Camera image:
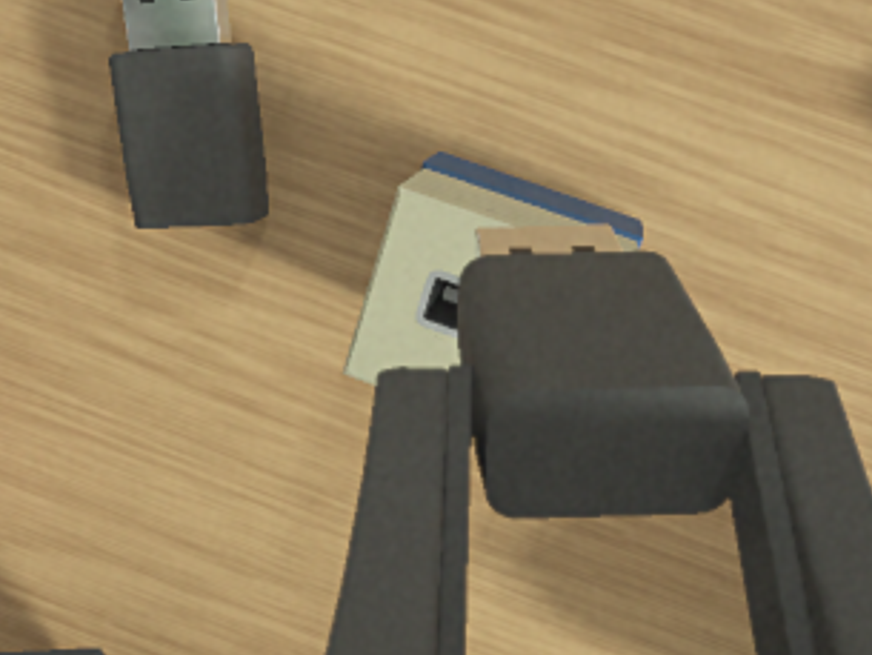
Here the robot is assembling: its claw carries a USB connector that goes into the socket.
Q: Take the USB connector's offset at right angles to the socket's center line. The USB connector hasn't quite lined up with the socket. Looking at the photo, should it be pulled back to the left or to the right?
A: It should be pulled back to the left.
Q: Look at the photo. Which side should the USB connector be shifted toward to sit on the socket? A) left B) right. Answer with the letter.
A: A
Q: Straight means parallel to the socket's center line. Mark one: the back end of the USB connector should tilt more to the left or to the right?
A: left
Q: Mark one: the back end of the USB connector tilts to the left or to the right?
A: right
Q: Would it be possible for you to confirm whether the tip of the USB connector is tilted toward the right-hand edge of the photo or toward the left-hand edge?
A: It is tilted toward the left-hand edge.
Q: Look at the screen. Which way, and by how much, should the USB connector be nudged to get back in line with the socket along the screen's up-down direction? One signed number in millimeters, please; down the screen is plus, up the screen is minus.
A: +9.7 mm
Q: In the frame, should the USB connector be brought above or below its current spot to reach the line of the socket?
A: Below
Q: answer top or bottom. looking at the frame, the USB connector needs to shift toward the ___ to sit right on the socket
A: bottom
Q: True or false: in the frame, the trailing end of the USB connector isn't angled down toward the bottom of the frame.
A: False
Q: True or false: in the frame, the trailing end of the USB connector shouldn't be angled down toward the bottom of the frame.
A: True
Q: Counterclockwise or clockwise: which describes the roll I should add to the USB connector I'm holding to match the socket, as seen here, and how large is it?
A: Clockwise, 17°.
